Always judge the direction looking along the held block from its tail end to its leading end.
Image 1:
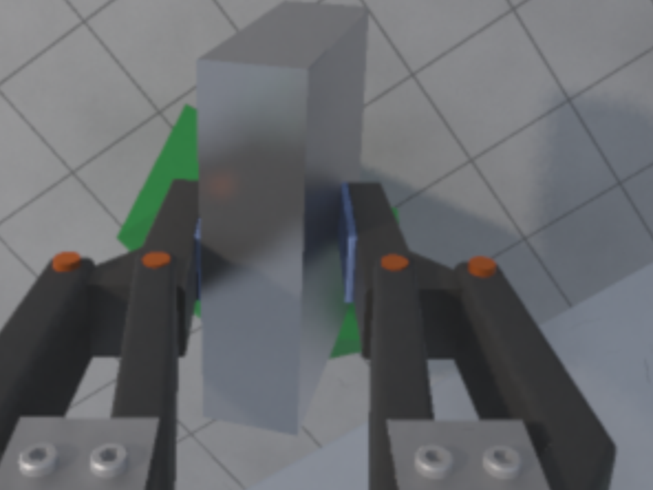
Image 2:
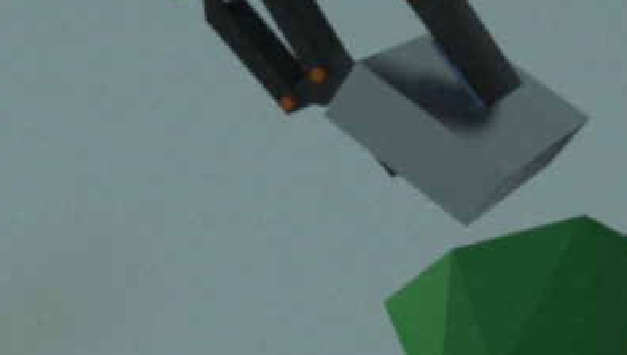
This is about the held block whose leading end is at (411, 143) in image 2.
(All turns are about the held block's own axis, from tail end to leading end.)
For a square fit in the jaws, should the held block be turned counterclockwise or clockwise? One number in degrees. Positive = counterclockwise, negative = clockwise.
16
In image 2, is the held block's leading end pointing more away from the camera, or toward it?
Toward
